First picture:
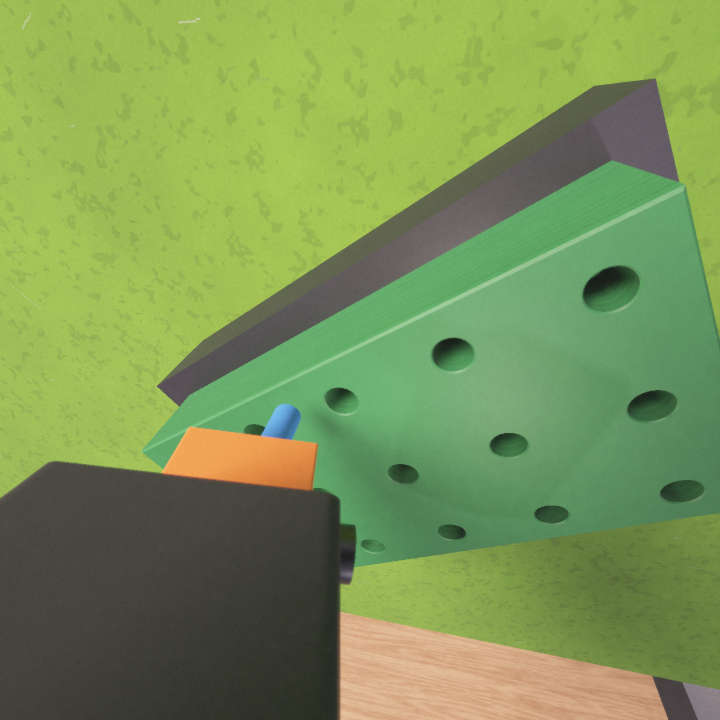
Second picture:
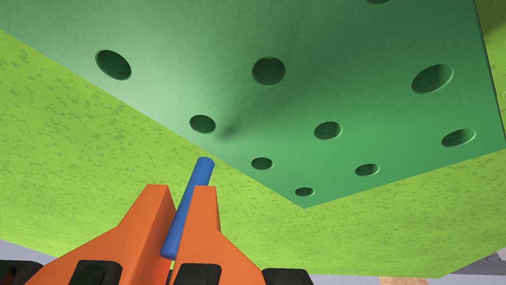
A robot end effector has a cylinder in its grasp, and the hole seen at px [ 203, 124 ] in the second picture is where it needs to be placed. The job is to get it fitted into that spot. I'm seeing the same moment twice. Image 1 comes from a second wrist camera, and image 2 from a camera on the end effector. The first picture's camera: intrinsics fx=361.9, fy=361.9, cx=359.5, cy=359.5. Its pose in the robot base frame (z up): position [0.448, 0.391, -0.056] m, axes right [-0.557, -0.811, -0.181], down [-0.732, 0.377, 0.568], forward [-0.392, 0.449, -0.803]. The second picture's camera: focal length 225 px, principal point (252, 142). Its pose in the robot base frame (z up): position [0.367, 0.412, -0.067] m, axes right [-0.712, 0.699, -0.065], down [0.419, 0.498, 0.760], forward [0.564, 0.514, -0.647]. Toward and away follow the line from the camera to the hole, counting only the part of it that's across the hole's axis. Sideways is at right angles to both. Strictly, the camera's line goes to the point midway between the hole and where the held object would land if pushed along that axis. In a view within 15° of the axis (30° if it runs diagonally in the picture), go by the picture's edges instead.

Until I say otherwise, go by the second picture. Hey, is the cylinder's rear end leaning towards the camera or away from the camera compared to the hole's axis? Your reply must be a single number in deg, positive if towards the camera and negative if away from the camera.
0

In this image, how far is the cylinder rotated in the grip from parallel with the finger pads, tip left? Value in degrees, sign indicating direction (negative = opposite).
-8

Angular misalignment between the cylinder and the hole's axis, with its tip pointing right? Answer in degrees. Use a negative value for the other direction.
6

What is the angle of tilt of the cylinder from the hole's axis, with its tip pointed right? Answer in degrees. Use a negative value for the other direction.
6

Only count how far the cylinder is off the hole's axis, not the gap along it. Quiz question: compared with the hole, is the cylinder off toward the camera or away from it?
Away from it

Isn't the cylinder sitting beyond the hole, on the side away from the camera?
Yes
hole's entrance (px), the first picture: (341, 401)
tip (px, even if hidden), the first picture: (288, 413)
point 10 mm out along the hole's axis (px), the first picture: (330, 435)
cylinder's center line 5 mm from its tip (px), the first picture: (280, 429)
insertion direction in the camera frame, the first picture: [0.18, -0.57, 0.80]
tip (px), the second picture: (206, 161)
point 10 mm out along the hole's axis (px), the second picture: (195, 151)
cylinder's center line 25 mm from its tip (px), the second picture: (175, 244)
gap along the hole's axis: 6.4 mm
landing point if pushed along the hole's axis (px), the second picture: (210, 145)
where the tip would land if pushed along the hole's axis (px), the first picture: (298, 393)
